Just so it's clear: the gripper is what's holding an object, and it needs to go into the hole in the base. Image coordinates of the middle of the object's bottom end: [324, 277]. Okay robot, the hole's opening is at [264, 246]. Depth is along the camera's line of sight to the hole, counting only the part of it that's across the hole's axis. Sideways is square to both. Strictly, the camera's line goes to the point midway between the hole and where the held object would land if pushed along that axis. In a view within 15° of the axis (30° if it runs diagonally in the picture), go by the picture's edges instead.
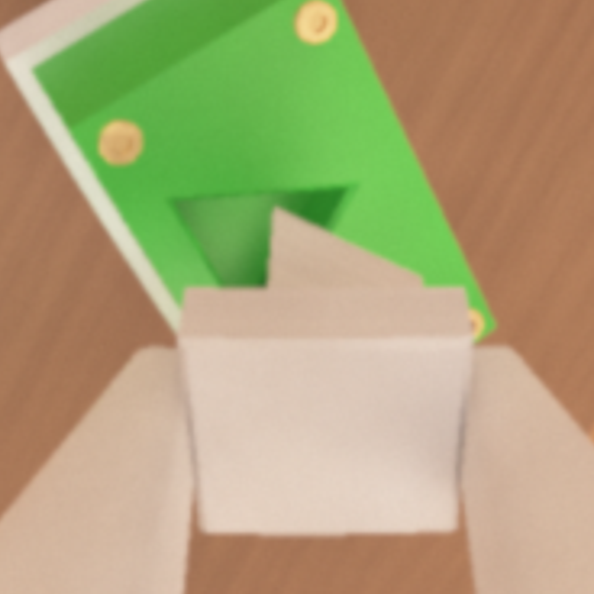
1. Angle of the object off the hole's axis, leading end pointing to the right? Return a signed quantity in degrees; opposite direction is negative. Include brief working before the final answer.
Leading end at [324, 277]
30 mm back along its center line: [326, 413]
If it were straight, that would be at [422, 367]
The difference has a component of 99.7 px to the left
At about 7.88 px/mm, that's 99.7 / 7.88 = 12.7 mm
Its back end leans asin(12.7 / 30) = 25° that way, so its leading end points to the right
=> 25
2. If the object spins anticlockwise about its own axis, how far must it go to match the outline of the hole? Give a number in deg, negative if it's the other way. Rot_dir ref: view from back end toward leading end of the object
24
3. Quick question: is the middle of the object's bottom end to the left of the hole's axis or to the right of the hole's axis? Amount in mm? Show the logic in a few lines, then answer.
Leading end at [324, 277], hole at [264, 246]
Gap along the axis ≈ 16.0 mm
Pushed straight in, it lands at [284, 239]
Its miss has a component of 19.1 px to the right
Scale that way ≈ 6.17 px/mm
Offset = 19.1 / 6.17 = 3.1 mm
=> Right, 3.1 mm
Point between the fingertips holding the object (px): [326, 392]
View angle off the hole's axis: 30 deg
